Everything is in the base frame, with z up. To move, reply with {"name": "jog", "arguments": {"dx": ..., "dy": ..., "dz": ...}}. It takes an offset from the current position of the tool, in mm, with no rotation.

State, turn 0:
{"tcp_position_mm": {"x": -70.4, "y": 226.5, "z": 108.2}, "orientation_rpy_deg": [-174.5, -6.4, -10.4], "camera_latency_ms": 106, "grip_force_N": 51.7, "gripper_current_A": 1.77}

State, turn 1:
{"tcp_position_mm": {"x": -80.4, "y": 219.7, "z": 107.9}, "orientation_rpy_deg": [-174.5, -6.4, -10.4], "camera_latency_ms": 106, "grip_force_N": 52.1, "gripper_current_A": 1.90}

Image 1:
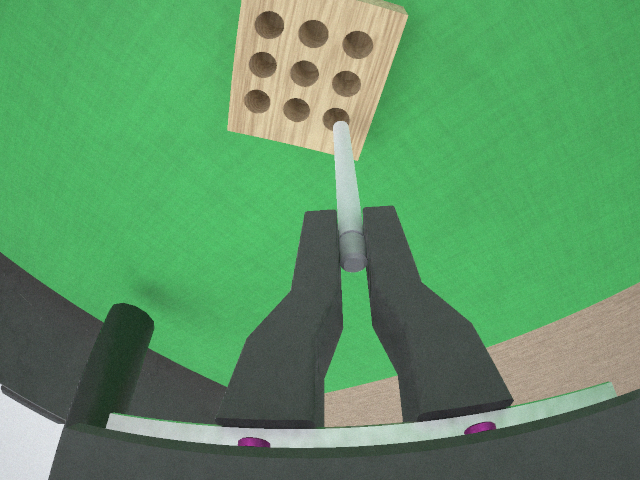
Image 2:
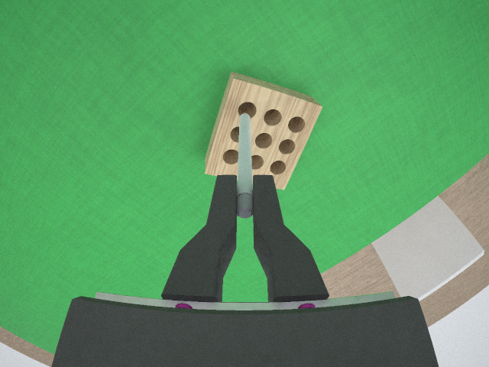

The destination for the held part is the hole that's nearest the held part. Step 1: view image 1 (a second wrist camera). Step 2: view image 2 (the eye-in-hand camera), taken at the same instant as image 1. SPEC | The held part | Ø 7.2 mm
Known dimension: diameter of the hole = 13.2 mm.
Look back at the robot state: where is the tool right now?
{"x": -80.4, "y": 219.7, "z": 107.9}

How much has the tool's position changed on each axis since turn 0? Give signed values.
{"x": -10.0, "y": -6.8, "z": -0.3}

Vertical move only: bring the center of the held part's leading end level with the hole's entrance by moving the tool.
{"name": "jog", "arguments": {"dx": 0.0, "dy": 0.0, "dz": -0.2}}
